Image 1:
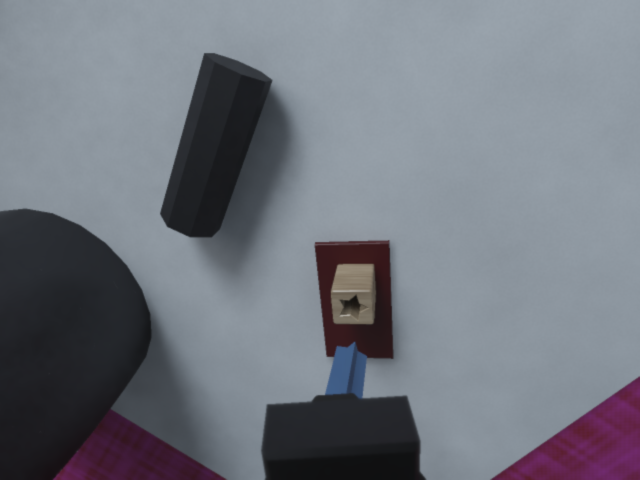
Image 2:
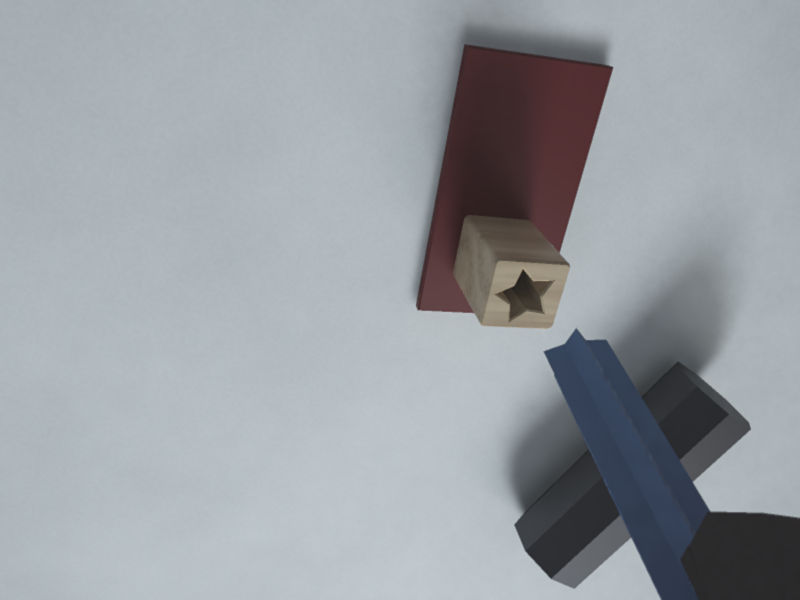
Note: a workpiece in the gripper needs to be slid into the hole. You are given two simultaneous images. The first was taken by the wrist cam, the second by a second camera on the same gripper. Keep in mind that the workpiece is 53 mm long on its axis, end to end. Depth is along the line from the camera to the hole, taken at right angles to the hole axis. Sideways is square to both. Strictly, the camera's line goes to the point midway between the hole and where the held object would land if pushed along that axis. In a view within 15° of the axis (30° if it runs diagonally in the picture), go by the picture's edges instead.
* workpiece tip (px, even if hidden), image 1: (350, 354)
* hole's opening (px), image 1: (352, 308)
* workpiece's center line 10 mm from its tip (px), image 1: (347, 371)
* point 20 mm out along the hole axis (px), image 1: (347, 341)
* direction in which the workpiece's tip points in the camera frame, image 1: [0.18, -0.25, 0.95]
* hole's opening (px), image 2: (525, 295)
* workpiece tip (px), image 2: (572, 350)
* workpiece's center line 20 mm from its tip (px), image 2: (628, 453)
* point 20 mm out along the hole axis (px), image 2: (567, 355)
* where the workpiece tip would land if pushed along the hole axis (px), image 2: (523, 282)
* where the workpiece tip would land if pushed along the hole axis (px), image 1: (356, 314)
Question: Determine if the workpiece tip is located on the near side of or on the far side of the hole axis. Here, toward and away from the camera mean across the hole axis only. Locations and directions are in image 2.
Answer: near side
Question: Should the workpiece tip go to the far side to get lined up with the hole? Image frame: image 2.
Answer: yes
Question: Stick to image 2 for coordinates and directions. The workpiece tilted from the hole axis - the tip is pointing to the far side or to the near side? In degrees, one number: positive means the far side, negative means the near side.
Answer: -6
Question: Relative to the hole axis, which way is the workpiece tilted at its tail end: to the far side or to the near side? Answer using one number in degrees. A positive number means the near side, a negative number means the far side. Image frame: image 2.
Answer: -6
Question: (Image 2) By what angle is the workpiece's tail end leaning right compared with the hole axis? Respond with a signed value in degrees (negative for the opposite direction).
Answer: -6
